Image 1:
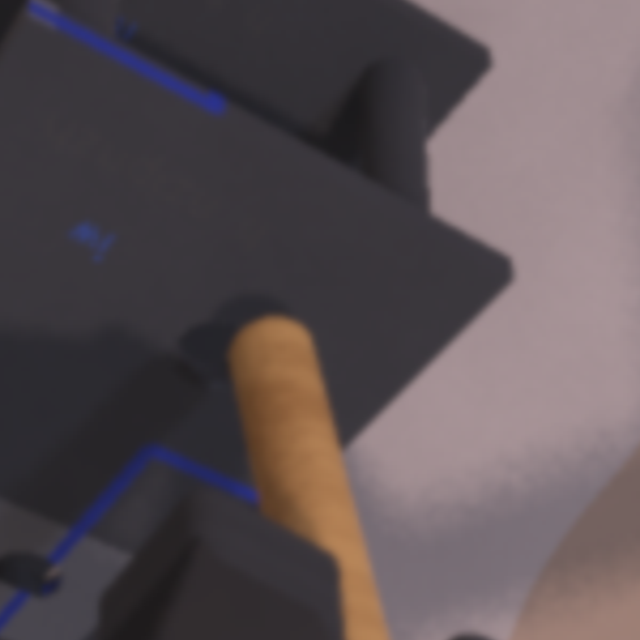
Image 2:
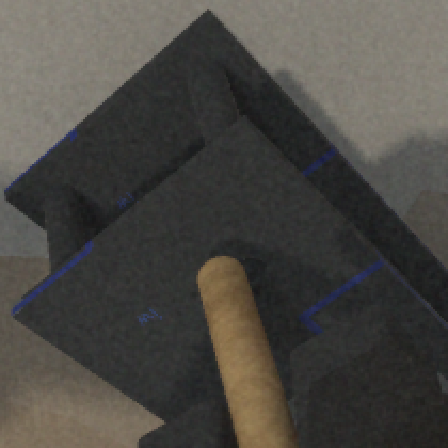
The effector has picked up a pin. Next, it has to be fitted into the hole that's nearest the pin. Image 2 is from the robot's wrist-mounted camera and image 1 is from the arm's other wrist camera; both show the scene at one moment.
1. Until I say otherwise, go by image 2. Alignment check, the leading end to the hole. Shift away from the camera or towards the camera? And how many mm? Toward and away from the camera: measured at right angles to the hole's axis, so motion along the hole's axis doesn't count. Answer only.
away, 6.4 mm
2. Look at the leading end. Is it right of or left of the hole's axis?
left
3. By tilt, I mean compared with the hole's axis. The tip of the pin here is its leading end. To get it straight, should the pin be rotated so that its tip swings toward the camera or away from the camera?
Toward the camera
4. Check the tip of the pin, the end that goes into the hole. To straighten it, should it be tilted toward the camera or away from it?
Toward the camera
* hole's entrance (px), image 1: (214, 356)
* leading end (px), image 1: (270, 352)
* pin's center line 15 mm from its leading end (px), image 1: (306, 502)
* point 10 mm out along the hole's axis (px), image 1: (209, 456)
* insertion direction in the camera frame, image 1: [0.06, -0.80, 0.60]
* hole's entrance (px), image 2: (247, 278)
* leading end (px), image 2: (221, 277)
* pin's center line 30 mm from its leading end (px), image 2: (267, 437)
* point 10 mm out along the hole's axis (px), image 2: (262, 332)
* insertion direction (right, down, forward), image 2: [-0.13, -0.74, 0.66]
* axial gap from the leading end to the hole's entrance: 5.9 mm
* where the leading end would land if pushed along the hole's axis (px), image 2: (213, 246)
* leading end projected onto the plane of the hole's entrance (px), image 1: (271, 293)
